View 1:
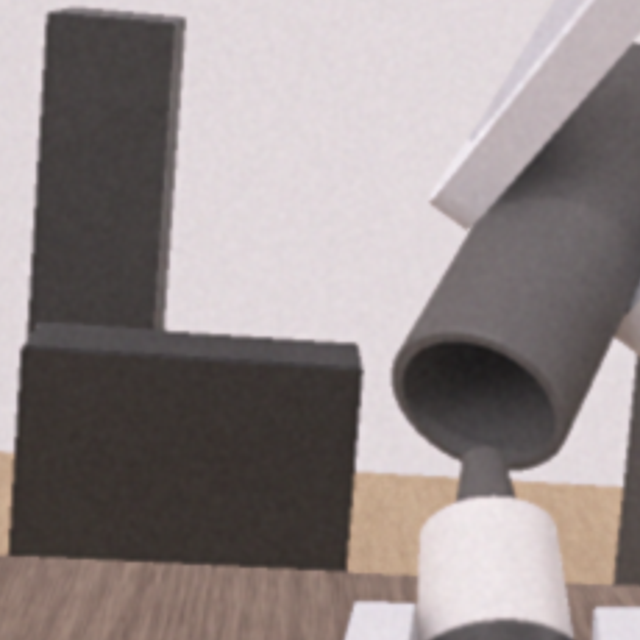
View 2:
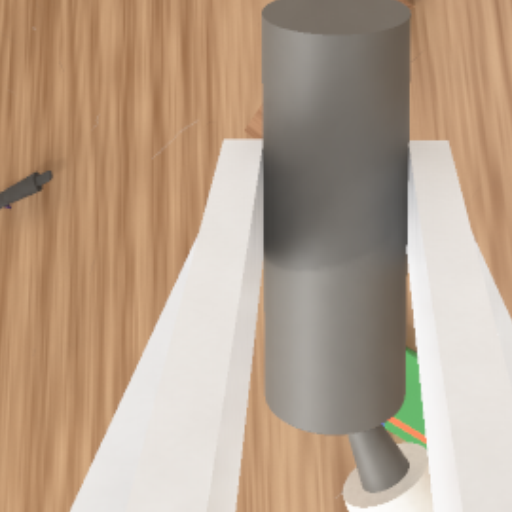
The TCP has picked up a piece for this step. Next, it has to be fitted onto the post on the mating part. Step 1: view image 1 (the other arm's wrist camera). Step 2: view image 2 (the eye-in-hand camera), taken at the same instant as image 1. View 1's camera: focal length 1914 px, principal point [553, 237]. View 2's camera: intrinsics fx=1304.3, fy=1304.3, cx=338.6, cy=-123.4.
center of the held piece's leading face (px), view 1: [477, 403]
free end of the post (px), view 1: [483, 459]
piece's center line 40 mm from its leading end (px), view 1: [618, 138]
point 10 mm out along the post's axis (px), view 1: [477, 364]
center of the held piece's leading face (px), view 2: [335, 393]
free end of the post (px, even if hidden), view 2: [359, 419]
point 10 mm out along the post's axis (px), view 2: [323, 344]
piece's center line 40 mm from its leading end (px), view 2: [336, 58]
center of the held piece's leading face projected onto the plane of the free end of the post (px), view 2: [351, 428]
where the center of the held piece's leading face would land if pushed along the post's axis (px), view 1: [480, 448]
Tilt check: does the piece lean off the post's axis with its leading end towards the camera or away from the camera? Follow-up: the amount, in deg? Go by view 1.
towards, 9.9°
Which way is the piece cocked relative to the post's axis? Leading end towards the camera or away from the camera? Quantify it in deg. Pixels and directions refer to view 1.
towards, 9.9°
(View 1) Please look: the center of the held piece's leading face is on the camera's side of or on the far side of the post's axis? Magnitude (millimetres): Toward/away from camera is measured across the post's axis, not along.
camera's side, 1.6 mm
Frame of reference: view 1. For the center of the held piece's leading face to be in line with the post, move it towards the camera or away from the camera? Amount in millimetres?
away, 1.6 mm
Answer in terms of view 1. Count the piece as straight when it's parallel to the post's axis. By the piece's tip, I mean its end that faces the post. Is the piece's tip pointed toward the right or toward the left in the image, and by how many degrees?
Toward the left, 22.8°
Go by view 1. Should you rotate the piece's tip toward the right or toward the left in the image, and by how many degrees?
Toward the right, 22.8°
